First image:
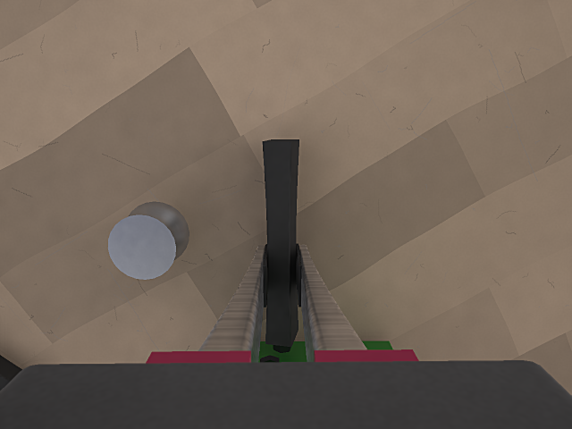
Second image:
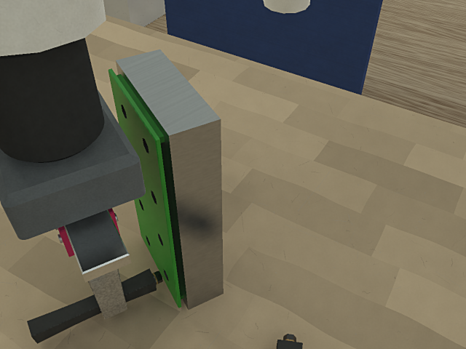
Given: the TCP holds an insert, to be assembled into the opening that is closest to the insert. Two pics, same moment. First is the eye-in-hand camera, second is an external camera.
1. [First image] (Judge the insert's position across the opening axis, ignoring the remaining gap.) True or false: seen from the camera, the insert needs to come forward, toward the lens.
True
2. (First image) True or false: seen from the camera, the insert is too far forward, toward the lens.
False
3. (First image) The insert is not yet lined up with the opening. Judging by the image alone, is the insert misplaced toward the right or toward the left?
Toward the right
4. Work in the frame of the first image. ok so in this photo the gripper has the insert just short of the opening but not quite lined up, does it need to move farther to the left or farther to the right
farther to the left
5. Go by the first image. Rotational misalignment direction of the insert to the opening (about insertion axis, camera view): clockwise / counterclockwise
clockwise
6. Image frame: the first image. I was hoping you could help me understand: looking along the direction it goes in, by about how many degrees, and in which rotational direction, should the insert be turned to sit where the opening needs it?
13° counterclockwise
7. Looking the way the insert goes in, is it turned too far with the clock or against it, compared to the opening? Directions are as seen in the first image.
With it
